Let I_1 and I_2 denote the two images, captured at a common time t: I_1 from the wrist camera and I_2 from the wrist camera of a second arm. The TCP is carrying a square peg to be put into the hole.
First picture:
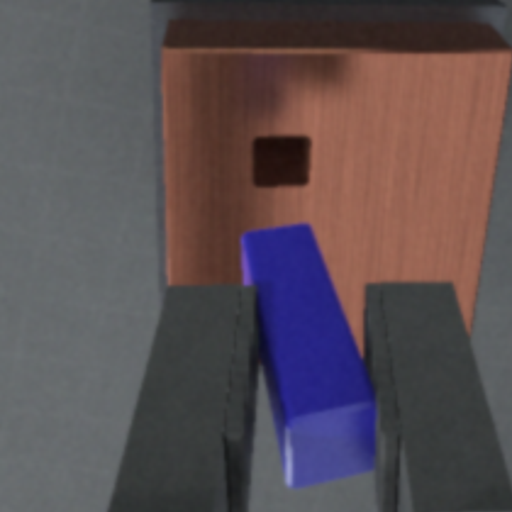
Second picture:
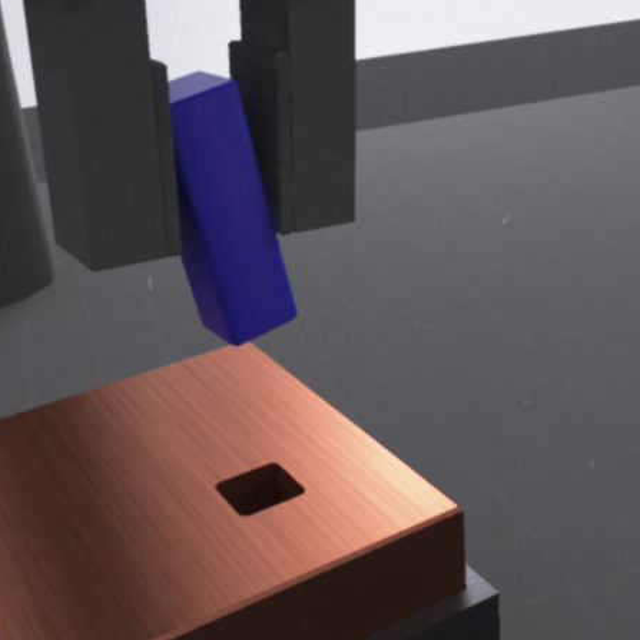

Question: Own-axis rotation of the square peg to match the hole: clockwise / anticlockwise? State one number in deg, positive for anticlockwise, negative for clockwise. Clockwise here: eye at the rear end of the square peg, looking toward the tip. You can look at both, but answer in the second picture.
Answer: -3

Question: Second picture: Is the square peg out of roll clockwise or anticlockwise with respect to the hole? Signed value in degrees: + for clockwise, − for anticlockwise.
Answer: -3

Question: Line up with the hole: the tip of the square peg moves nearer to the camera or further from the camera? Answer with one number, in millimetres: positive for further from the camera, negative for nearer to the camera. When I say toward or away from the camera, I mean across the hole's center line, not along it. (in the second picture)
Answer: -1

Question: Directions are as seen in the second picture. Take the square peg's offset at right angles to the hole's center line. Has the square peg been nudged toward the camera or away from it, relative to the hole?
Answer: Away from it

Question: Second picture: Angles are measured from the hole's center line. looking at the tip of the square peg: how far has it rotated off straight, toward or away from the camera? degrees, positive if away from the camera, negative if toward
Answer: +2°

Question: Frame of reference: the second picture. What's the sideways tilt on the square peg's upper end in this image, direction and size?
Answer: Left, 7°

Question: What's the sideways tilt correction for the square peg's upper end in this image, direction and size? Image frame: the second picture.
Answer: Right, 7°
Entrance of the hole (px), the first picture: [281, 161]
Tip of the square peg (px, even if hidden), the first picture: [277, 254]
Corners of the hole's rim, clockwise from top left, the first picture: [252, 136], [312, 135], [309, 186], [251, 187]
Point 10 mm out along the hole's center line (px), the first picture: [284, 185]
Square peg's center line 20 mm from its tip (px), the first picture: [301, 334]
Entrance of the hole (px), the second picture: [259, 488]
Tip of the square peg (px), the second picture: [250, 321]
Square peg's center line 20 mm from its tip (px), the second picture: [218, 213]
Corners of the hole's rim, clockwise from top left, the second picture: [211, 485], [275, 460], [308, 492], [242, 518]
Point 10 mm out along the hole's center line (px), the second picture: [252, 442]
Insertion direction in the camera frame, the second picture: [0.07, 0.87, 0.49]
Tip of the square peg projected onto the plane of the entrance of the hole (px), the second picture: [274, 483]
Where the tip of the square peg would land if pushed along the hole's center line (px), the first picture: [268, 160]

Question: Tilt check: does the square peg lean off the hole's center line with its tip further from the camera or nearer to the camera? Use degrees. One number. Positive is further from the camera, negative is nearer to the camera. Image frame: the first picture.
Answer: -1

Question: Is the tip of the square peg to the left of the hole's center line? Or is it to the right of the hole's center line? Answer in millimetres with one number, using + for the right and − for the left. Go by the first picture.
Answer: -3

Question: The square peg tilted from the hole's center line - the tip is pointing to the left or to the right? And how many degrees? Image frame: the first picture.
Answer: Left, 7°

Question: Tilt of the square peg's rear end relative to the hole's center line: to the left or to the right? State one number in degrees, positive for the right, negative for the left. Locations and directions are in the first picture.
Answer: 7
